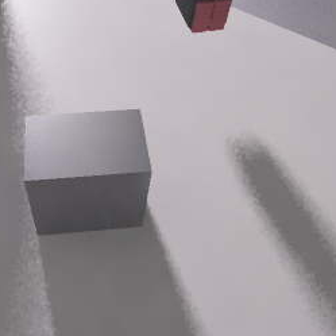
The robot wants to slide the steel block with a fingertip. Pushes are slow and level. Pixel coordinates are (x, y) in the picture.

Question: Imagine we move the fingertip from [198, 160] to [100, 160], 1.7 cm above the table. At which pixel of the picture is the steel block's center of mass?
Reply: [87, 174]

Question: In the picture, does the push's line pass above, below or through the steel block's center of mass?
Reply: Above it

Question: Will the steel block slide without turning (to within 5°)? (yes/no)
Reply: no
